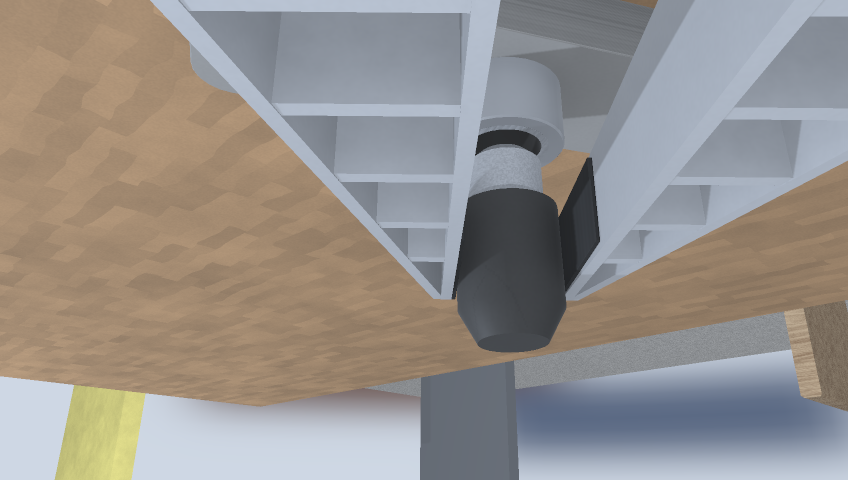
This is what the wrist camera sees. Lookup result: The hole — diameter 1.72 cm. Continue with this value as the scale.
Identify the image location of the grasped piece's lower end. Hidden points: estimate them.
[503, 157]
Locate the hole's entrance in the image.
[503, 149]
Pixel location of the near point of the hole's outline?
[502, 129]
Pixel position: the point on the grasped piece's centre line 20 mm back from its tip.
[507, 237]
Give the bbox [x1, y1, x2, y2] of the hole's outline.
[465, 129, 541, 166]
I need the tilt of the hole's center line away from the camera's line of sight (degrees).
60
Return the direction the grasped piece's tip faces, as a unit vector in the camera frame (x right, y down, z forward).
[0.00, -0.91, 0.42]
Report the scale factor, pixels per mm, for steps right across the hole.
4.4
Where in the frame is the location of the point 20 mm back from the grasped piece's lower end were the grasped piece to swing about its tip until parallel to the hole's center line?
[506, 239]
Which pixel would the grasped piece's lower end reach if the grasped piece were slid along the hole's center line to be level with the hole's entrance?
[502, 149]
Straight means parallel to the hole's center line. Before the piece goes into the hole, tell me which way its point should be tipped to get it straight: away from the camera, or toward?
Toward
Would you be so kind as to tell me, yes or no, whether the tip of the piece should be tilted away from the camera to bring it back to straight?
No
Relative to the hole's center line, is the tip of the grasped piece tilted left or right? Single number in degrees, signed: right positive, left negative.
-1
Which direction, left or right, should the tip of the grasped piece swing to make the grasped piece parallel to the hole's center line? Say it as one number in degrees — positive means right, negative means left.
+1
